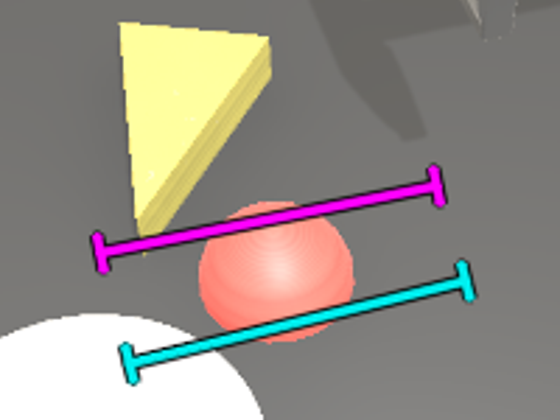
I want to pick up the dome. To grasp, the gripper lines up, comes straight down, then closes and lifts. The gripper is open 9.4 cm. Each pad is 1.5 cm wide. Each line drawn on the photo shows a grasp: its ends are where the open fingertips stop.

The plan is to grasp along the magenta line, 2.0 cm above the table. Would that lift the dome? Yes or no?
No
